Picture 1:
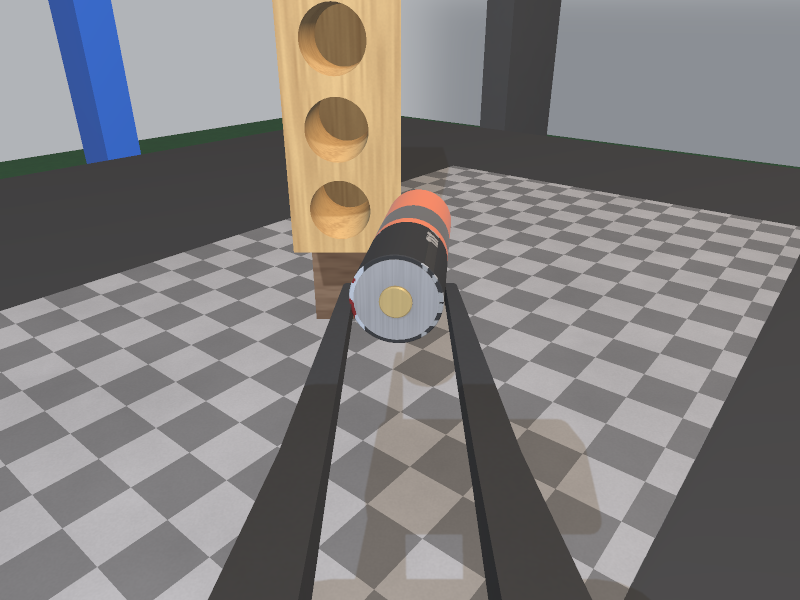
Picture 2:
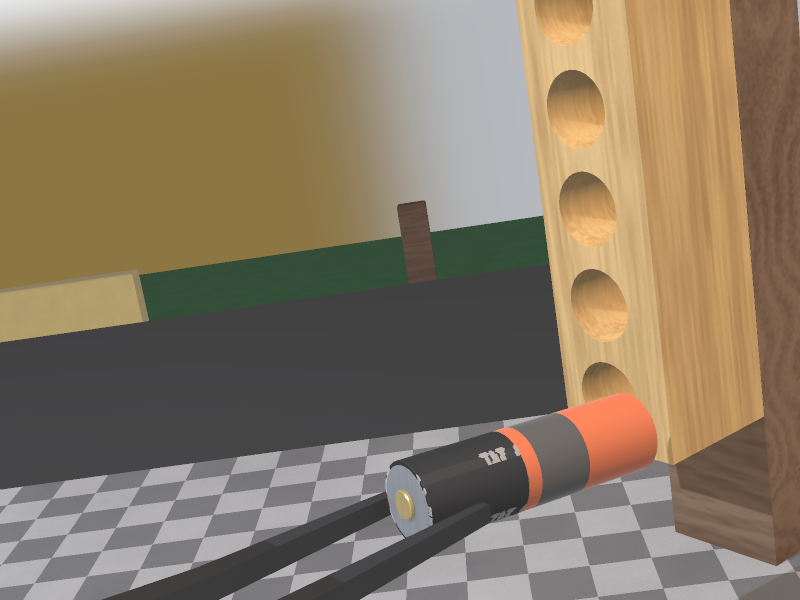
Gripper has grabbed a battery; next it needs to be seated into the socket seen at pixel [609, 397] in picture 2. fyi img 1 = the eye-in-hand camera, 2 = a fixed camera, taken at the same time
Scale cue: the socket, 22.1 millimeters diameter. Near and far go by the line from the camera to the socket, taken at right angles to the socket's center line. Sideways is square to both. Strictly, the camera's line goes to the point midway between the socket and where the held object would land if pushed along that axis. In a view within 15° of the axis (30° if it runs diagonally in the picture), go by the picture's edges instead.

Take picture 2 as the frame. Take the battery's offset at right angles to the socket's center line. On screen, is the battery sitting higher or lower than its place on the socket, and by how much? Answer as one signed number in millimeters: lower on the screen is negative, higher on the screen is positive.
-10.8 mm
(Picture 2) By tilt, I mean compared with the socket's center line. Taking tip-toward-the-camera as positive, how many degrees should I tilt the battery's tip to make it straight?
-3.3 degrees
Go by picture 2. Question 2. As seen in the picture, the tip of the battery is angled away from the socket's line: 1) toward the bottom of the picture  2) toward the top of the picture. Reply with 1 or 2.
1
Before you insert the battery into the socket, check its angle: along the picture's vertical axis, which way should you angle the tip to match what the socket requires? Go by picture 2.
Up
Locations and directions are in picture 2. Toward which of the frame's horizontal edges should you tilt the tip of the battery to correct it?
Toward the top edge
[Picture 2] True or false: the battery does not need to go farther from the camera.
False
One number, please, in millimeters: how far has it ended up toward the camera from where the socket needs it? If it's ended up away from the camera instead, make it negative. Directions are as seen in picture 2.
+26.2 mm
